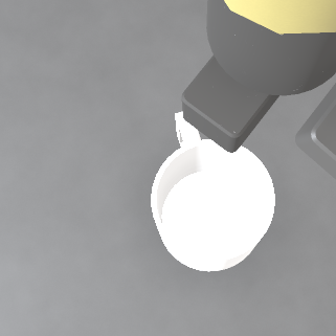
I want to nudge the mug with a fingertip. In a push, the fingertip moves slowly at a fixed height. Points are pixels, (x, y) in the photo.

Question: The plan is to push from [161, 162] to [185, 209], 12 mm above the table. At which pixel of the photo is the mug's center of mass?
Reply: [208, 203]

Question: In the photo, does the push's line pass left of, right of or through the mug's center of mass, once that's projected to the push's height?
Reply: Left of it

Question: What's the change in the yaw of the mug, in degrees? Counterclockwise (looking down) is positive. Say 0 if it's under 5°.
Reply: 18
